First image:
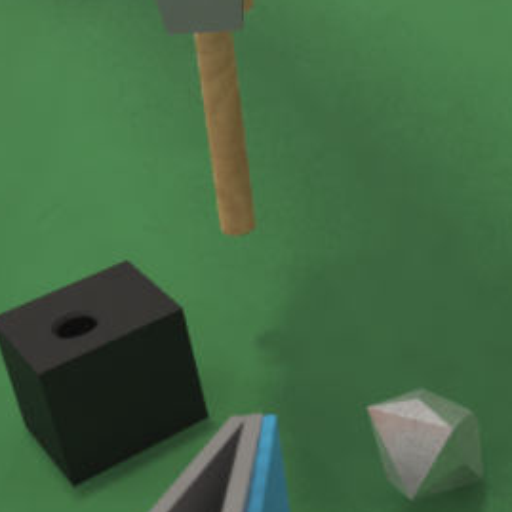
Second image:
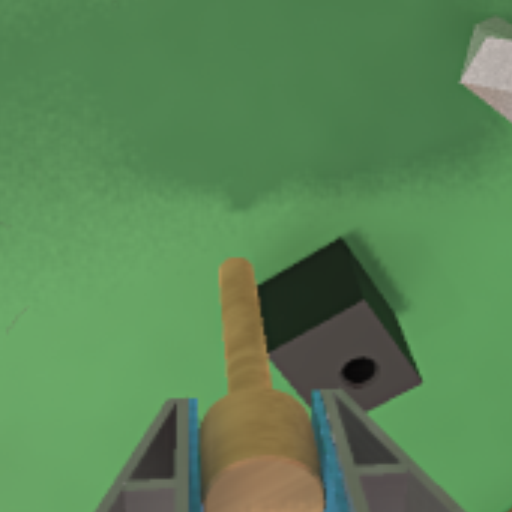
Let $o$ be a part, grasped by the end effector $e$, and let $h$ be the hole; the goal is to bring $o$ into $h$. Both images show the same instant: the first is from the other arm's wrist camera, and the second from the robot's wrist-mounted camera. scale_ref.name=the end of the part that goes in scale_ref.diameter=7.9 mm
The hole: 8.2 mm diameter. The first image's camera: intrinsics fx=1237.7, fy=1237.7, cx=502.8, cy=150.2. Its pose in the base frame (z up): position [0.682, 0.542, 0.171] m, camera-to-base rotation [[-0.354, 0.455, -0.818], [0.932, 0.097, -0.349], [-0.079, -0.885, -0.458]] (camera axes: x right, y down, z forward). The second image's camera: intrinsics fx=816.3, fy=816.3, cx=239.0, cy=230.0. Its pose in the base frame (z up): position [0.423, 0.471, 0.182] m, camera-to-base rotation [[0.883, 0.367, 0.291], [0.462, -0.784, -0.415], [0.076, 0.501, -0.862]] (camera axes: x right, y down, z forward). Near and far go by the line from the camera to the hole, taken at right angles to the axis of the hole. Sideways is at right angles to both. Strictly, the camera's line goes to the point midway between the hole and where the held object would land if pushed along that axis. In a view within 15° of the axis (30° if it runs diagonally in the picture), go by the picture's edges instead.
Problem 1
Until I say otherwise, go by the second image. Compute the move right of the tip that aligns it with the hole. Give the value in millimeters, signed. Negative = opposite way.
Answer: 22.8
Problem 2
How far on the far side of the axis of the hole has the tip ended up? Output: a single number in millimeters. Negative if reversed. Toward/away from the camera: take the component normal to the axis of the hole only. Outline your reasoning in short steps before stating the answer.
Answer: The second image: tip at [235, 271], hole at [360, 373]
The first image: tip at [238, 228], hole at [75, 324]
Let g be the gap along the axis, d the offset away from the second image's camera, and s the offset to the right in the second image
s ≈ -22.8 mm
In the second image it looks -28.9 mm out along the axis: 0.67 g + 0.74 d + 0.06 s = -28.9
In the first image it looks 39.5 mm across the axis (right is positive): -0.99 d - 0.1 s = 39.5
Solving: g = 0.4 mm, d = -37.6 mm
Answer: -37.6
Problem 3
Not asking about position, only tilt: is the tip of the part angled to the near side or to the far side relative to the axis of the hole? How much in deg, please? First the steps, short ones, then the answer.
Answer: If it were straight, the part would be seen about 33° from end-on
It's seen about 30° from end-on
Its rear end leans 33 - 30 = 3° to the near side, so its tip points to the far side
Answer: 3 degrees to the far side
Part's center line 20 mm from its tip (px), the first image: [228, 150]
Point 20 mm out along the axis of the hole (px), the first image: [51, 241]
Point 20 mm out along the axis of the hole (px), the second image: [378, 431]
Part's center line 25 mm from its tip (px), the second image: [243, 334]
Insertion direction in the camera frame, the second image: [-0.08, -0.50, 0.86]
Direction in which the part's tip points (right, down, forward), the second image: [-0.06, -0.45, 0.89]
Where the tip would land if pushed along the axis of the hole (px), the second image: [235, 270]
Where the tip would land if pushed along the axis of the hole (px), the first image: [239, 229]
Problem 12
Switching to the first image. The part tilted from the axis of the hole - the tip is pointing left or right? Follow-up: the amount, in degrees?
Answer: 4 degrees left
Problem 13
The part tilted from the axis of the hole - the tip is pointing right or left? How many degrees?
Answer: 4 degrees left
